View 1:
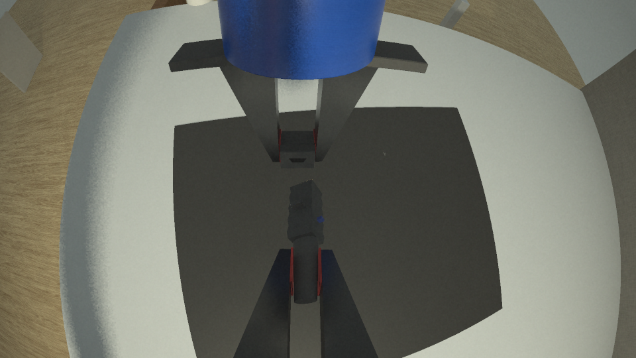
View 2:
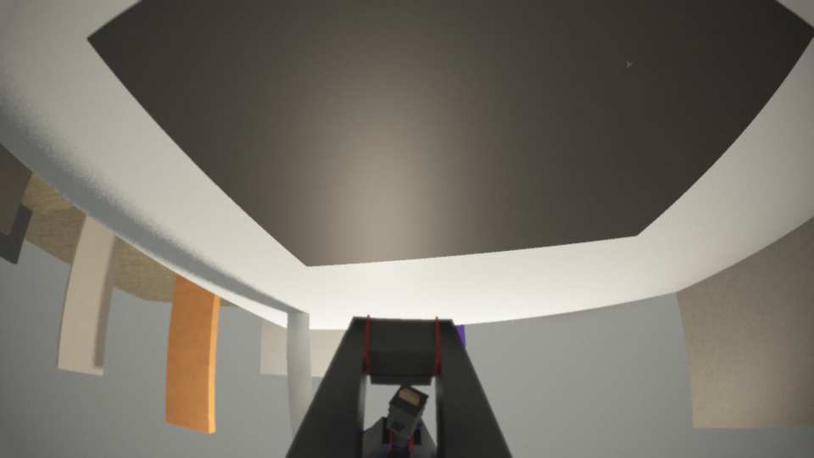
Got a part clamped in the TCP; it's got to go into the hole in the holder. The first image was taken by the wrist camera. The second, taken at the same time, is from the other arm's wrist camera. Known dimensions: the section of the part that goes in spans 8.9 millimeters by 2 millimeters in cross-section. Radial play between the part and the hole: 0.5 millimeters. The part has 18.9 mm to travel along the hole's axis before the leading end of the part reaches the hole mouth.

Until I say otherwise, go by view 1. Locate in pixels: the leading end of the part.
(306, 182)

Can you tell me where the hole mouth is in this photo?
(297, 160)

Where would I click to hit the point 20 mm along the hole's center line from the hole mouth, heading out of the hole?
(298, 184)

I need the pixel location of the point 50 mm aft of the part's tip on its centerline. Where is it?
(305, 265)

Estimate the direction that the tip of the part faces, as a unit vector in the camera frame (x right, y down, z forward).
[-0.02, -0.69, 0.72]

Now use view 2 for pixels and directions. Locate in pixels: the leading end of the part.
(410, 393)

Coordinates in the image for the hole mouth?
(400, 370)

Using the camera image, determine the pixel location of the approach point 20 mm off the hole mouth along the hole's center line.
(399, 394)

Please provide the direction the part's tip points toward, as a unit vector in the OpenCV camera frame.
[0.09, -0.82, -0.56]

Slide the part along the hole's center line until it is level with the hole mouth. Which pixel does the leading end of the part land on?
(412, 370)

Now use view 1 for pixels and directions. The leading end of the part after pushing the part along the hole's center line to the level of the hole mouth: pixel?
(304, 160)

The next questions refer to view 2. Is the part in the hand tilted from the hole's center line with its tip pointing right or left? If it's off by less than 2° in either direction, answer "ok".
Right

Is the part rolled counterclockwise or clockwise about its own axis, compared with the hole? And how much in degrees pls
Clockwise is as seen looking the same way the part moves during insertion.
Counterclockwise, 29°

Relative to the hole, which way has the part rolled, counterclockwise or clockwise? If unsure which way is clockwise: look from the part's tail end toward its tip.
Counterclockwise
